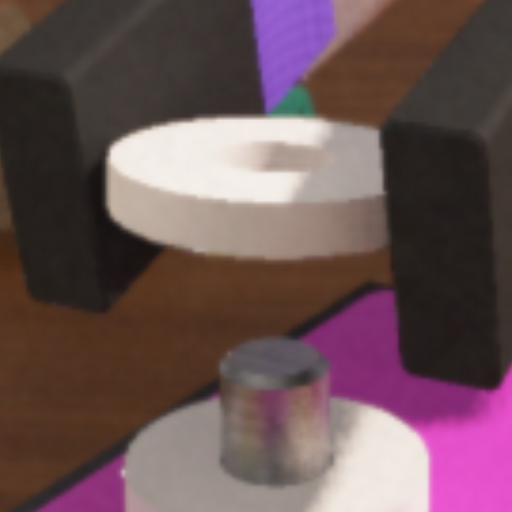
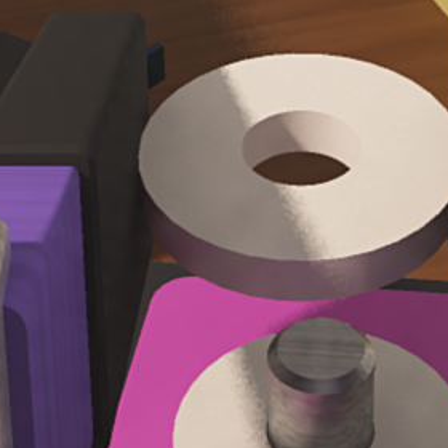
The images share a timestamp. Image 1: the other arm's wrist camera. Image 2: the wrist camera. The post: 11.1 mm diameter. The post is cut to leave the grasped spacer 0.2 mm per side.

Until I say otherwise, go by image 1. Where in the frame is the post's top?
(274, 356)
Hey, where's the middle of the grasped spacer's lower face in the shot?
(272, 210)
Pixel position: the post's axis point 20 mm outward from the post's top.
(272, 166)
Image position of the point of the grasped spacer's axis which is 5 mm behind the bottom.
(273, 159)
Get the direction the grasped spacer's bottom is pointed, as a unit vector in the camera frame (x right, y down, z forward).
[-0.02, 0.96, 0.27]
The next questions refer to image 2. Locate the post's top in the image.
(321, 347)
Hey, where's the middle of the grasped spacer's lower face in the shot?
(301, 188)
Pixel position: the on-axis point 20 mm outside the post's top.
(322, 187)
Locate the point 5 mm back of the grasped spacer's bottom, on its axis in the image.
(301, 148)
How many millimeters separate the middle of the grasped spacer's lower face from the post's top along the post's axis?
17.1 mm
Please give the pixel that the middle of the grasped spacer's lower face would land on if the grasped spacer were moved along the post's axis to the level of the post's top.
(301, 322)
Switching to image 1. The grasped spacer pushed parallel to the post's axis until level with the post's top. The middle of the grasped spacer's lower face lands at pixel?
(274, 374)
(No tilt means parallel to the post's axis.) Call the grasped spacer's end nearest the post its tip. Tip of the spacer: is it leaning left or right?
Left.
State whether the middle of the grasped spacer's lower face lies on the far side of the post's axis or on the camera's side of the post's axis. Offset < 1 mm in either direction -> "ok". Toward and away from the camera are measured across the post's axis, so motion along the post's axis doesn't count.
Camera's side
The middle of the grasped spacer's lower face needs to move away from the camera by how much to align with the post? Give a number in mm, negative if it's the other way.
4.3
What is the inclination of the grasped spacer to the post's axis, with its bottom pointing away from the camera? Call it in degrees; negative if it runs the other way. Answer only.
-4
